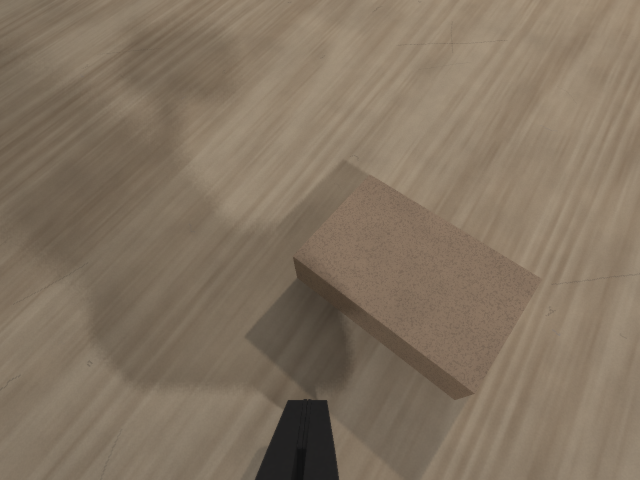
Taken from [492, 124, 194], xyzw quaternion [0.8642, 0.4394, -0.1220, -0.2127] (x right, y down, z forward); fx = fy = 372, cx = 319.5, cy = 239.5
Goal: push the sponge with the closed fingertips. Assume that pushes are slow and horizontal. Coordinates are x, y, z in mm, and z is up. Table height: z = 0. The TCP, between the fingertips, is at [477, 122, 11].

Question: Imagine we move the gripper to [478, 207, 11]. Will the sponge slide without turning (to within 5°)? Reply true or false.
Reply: false

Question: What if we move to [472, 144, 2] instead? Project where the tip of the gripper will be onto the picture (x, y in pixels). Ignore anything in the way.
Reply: [339, 377]

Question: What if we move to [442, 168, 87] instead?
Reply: [347, 217]

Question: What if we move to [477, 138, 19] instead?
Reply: [335, 389]
